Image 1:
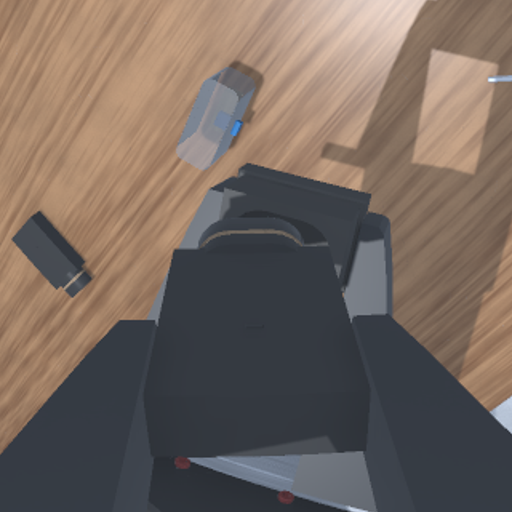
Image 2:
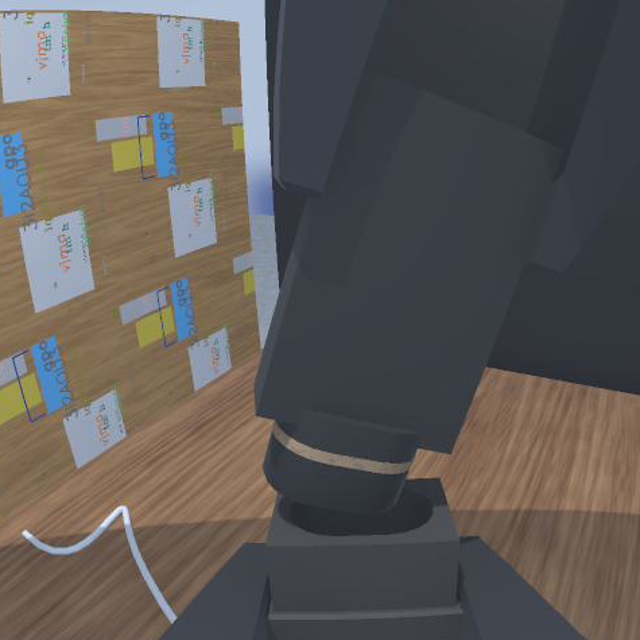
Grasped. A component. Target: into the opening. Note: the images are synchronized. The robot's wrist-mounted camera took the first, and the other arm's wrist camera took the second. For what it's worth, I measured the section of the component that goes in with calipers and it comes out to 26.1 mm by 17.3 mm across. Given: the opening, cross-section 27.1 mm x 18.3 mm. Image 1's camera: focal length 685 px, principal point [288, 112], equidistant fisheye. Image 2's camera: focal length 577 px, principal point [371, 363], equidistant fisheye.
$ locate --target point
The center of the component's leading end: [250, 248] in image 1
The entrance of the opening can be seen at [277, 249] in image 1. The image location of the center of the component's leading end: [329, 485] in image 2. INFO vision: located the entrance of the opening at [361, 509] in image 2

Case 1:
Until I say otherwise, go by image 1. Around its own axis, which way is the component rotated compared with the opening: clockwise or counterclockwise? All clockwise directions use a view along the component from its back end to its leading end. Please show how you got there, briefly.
Across its leading end, its midline runs from [201, 249] to [300, 247]
Matched to the opening, that would run from [201, 240] to [299, 255]
So it's rolled about 11° counterclockwise
Answer: Counterclockwise
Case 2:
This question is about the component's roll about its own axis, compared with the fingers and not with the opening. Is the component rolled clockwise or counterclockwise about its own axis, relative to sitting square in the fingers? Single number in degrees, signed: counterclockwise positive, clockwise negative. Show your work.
Across its leading end, its midline runs from [201, 249] to [300, 247]
Square in the fingers, that would run from [201, 249] to [300, 247]
So it's rolled about 0°
Answer: 0
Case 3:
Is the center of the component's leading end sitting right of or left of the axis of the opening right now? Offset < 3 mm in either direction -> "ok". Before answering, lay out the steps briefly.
Leading end at [250, 248], opening at [277, 249]
Gap along the axis ≈ 5.1 mm
Pushed straight in, it lands at [256, 242]
Its miss has a component of 20.9 px left
Scale that way ≈ 3.84 px/mm
Offset = 20.9 / 3.84 = 5.4 mm
Answer: Left
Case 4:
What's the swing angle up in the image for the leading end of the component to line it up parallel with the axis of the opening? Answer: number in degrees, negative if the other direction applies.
-6
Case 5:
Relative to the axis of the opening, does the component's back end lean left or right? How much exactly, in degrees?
18° right
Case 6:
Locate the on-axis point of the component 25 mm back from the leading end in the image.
[252, 296]
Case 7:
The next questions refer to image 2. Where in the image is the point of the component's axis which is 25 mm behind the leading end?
[371, 361]
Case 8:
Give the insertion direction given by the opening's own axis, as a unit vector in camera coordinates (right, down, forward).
[0.01, 0.96, 0.27]
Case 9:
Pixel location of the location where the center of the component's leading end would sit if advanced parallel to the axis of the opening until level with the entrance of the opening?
[331, 509]
